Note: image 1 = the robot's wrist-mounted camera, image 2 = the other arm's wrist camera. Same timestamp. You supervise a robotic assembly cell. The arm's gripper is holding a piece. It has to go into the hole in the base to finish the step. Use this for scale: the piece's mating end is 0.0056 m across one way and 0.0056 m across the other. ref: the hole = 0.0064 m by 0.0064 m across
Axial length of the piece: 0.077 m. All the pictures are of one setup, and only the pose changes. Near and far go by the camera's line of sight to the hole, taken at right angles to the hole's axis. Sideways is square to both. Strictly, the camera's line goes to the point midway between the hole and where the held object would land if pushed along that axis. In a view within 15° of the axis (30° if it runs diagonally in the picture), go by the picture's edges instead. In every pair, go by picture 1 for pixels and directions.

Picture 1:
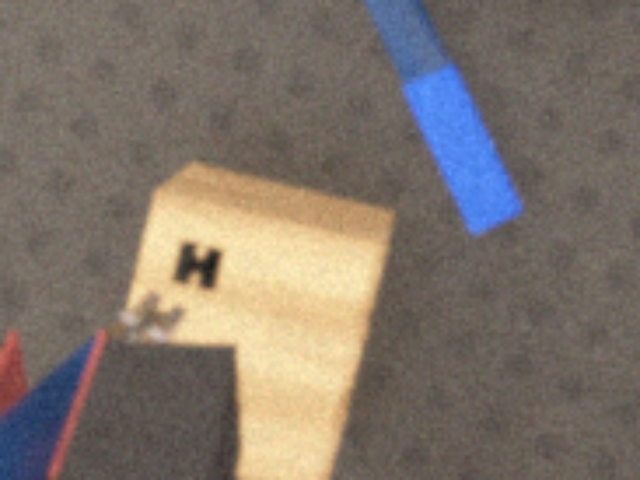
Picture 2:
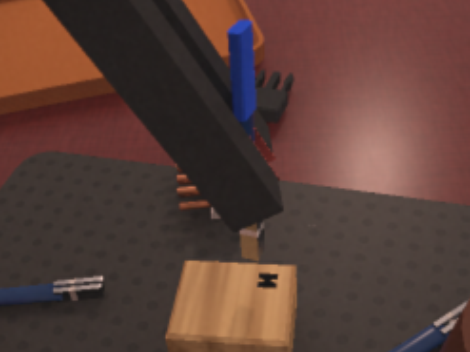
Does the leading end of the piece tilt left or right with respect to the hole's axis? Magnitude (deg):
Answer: right, 3°
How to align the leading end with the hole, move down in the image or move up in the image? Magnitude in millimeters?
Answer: up, 3.8 mm
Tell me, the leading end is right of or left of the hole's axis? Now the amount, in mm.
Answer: left, 2.3 mm
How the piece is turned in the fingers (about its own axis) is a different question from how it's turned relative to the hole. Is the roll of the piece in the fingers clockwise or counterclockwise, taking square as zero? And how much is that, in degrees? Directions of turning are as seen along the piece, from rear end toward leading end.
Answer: clockwise, 27°
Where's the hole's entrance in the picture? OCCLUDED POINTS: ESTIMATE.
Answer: (197,265)
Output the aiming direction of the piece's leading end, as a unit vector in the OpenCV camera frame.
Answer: [0.04, -0.03, 1.00]
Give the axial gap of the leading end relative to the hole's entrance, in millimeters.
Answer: 10.8 mm

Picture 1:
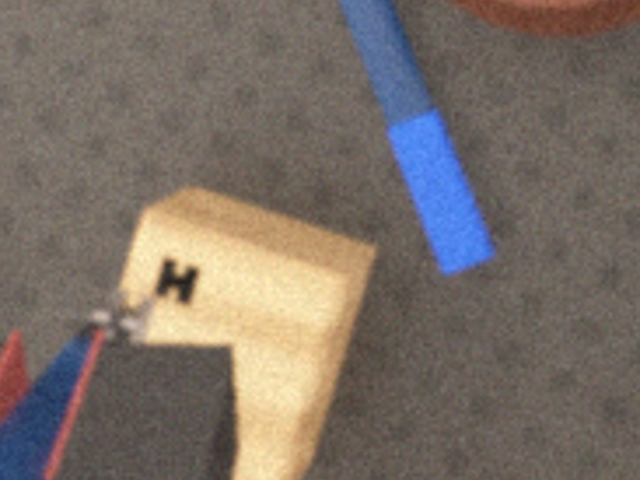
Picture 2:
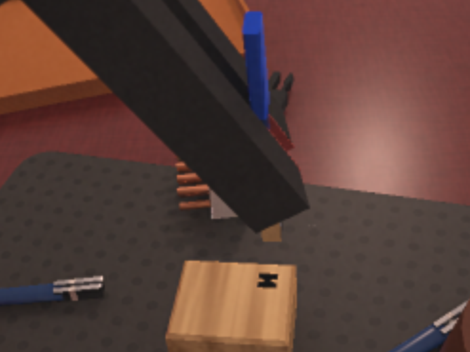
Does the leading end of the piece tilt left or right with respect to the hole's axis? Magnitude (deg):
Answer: left, 9°
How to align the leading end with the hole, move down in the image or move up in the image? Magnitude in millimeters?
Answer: down, 1.8 mm
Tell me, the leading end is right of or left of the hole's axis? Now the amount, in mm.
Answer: right, 2.6 mm
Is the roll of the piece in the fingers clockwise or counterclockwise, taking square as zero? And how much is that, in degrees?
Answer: clockwise, 14°
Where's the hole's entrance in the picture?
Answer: (176,281)
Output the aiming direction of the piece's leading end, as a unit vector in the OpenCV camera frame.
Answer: [-0.06, -0.05, 1.00]
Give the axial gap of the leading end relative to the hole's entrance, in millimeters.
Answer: 23.1 mm

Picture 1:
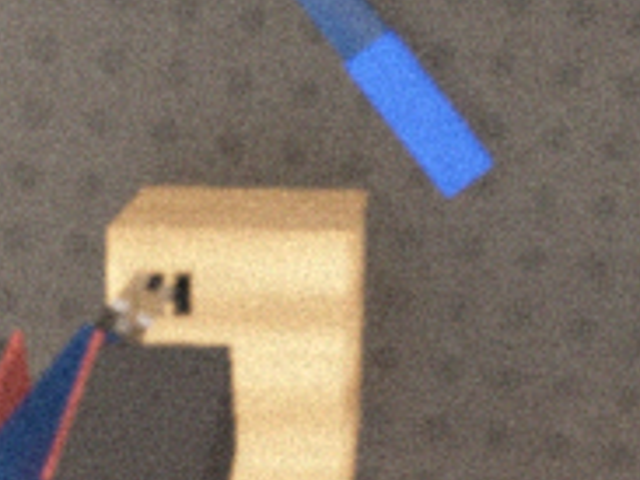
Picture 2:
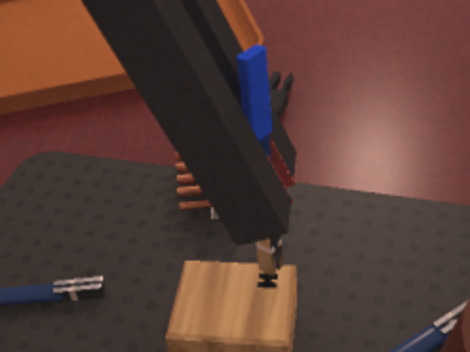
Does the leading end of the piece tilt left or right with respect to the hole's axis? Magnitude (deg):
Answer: right, 3°
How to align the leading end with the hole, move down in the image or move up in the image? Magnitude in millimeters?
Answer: down, 1.1 mm
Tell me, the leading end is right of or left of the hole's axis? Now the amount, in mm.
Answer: left, 2.1 mm
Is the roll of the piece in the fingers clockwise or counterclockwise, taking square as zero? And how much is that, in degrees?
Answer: clockwise, 31°
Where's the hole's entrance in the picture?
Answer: (168,294)
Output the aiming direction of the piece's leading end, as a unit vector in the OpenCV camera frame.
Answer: [-0.01, -0.13, 0.99]
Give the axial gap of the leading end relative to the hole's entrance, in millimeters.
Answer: 3.5 mm

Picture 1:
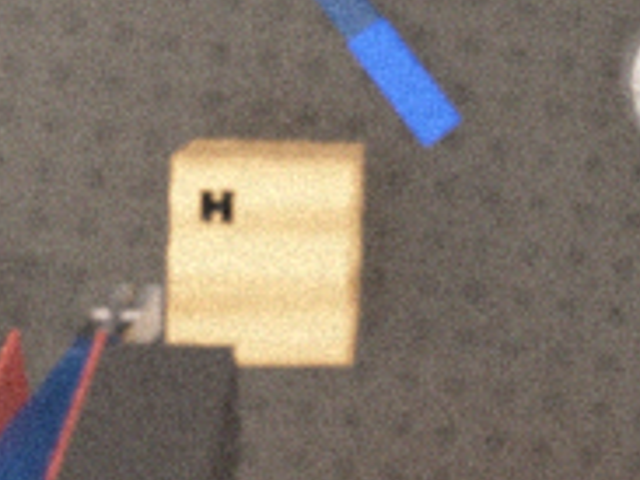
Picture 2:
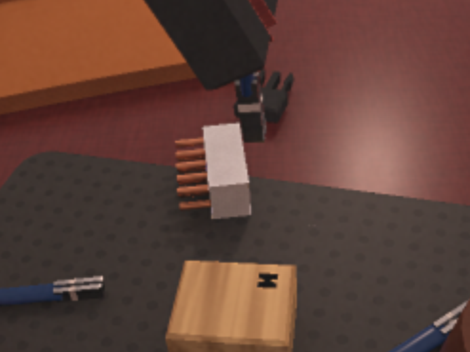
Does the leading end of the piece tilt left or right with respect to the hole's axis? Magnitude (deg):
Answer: right, 2°
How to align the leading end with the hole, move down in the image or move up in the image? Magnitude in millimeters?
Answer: up, 1.2 mm
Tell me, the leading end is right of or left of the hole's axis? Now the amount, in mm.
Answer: left, 0.1 mm
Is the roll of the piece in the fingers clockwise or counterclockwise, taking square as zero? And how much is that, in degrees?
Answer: 0°
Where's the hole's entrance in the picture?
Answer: (217,206)
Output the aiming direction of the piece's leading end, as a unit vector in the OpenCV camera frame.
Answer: [-0.03, -0.09, 1.00]
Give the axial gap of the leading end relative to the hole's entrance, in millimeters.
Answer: 57.3 mm

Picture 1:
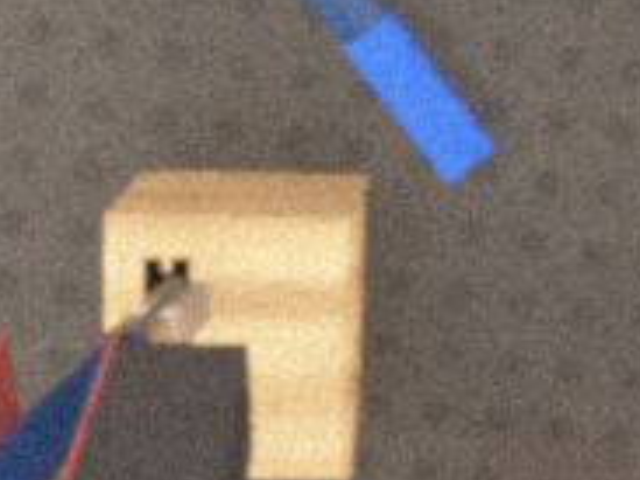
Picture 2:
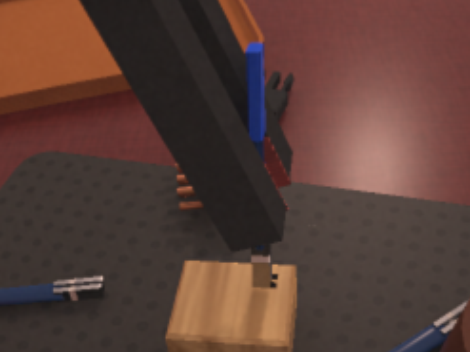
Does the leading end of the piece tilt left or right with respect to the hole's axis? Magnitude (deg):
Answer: right, 10°
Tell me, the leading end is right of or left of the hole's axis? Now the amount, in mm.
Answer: right, 3.8 mm
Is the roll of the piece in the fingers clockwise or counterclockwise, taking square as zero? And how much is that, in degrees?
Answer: 0°
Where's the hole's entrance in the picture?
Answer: (166,280)
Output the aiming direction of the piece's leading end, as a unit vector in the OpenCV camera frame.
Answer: [0.14, -0.12, 0.98]
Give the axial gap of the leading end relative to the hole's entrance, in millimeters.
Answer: 3.0 mm

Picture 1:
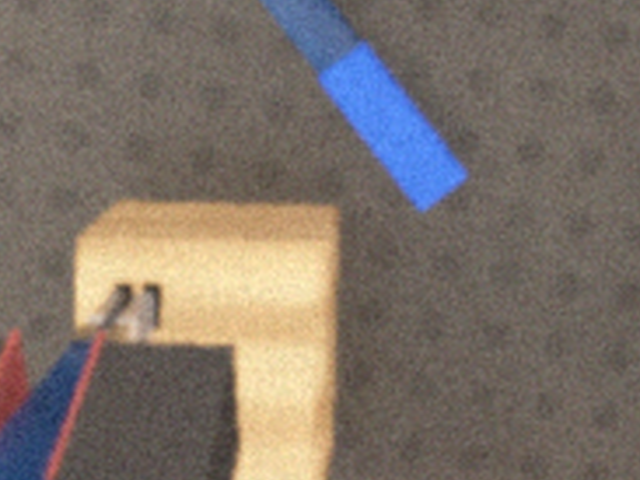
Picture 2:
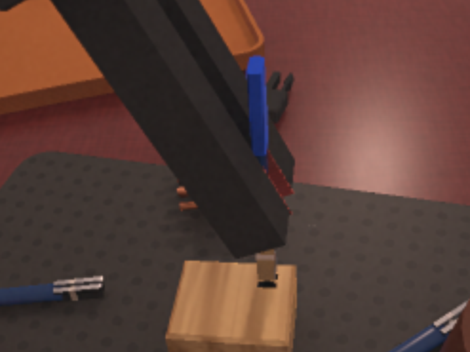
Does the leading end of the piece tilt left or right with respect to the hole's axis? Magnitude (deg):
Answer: 0°
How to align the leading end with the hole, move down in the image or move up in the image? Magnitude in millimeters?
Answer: 0.0 mm
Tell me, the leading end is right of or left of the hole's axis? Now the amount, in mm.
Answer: 0.0 mm
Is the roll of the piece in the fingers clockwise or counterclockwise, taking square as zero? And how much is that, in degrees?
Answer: 0°
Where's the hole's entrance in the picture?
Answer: (137,305)
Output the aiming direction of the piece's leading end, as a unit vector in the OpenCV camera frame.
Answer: [-0.06, -0.05, 1.00]
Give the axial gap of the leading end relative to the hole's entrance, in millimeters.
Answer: 2.9 mm
